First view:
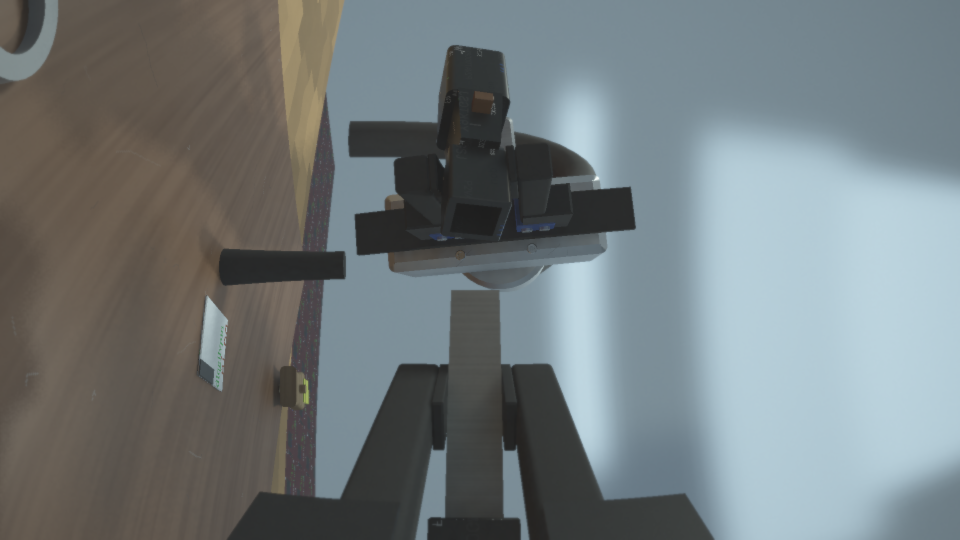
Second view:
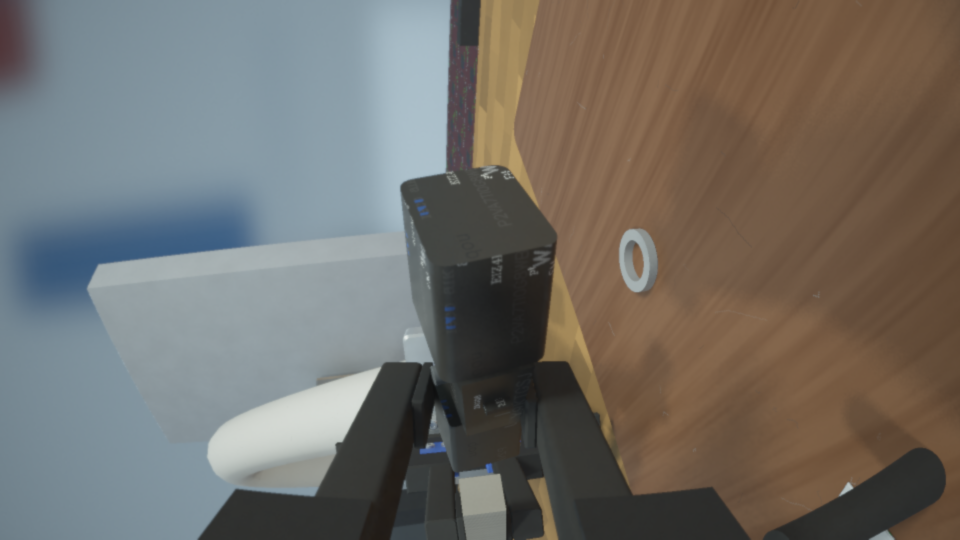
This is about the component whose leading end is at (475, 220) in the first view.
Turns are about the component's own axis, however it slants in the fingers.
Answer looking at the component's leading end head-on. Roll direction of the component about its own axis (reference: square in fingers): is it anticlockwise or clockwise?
Clockwise
